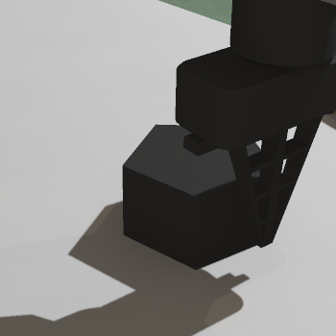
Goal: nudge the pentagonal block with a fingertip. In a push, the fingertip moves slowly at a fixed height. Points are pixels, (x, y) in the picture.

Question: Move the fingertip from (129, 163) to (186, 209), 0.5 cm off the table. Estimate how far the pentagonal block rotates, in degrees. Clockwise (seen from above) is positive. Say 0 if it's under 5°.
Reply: 0

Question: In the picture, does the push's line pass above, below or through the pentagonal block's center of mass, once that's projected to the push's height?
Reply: Through it

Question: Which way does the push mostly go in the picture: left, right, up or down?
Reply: right
